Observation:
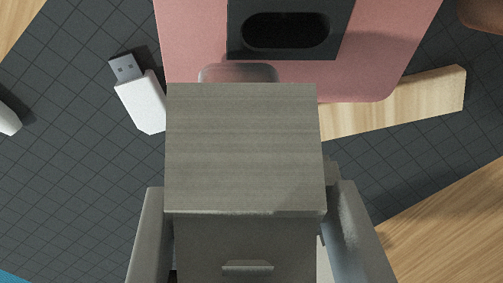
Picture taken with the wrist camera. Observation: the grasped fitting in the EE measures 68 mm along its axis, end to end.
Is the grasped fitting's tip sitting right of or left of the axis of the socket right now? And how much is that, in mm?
Left, 18.0 mm

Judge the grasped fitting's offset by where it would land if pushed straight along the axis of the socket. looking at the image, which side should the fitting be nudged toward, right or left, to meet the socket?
right

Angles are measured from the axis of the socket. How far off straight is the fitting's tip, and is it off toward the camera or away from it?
2°, toward the camera

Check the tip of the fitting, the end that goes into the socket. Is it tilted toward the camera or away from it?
Toward the camera

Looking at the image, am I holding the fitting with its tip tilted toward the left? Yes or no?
No

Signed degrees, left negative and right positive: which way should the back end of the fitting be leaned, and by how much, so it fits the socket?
+2°
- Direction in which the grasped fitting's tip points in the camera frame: [0.00, -0.73, 0.68]

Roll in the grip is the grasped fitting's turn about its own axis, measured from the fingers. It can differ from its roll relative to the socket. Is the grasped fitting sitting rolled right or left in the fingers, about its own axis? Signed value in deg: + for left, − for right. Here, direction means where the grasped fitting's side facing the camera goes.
0
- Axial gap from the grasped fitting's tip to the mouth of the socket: 7.0 mm
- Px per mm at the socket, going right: 3.1

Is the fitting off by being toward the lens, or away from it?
Away from the lens, 9.2 mm.
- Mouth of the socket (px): (286,32)

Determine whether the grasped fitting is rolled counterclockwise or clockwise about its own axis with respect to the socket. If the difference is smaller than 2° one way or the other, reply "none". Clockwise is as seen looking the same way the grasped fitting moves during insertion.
none

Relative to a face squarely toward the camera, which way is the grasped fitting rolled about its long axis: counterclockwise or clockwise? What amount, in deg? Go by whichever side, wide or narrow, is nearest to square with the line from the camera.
Clockwise, 3°
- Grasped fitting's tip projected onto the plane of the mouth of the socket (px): (237,62)
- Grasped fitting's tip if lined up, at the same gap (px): (289,45)
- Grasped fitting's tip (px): (238,75)
